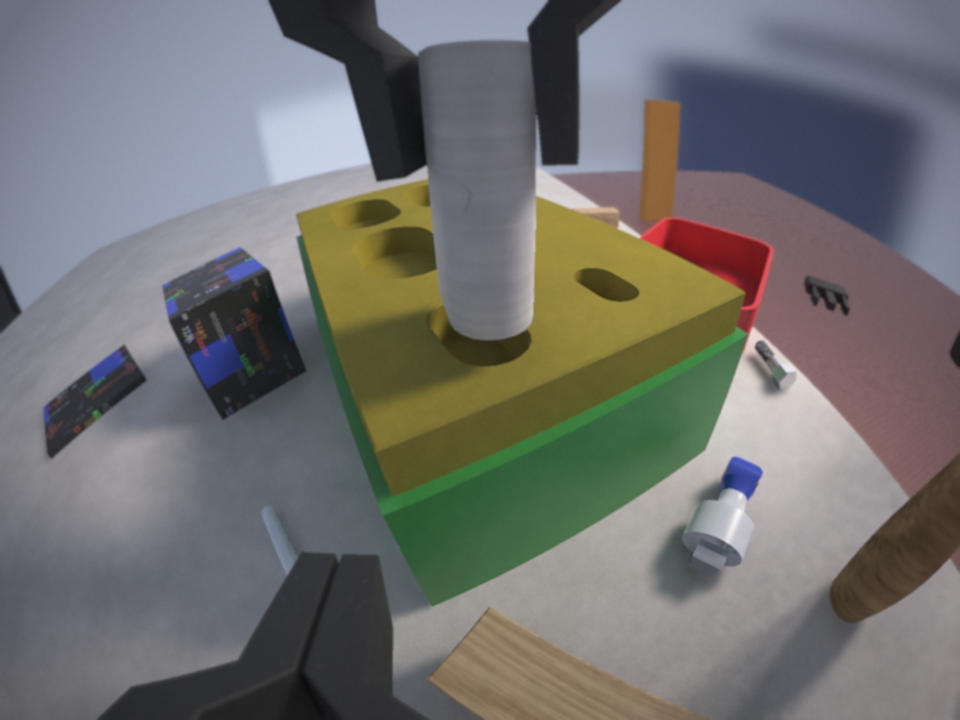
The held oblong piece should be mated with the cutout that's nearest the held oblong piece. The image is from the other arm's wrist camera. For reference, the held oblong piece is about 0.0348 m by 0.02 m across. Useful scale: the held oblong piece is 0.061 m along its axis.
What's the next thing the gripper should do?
Swing the held oblong piece's top 2.4 degrees left, pivoting on its tip. Roll it 12.7 degrees counterclockwise, as seen from its top. Shift the held oblong piece 2.5 mm left and 1.4 mm farther from the camera. Then guide it straight in.
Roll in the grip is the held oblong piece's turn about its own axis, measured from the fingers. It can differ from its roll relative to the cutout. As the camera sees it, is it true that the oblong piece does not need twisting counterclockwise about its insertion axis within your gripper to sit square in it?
Yes
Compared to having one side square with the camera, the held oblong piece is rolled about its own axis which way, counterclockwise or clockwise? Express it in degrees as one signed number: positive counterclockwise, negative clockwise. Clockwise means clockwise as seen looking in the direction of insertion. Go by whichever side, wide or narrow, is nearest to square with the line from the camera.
13.2
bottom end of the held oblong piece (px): x=483, y=300
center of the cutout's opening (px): x=476, y=326
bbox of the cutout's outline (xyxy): [429, 297, 529, 364]
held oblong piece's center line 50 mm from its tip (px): x=473, y=96
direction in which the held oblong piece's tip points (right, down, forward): [0.04, 0.78, 0.63]
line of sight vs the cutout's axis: 57.3 degrees
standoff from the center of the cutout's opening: 8.6 mm
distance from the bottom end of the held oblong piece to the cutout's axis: 2.9 mm
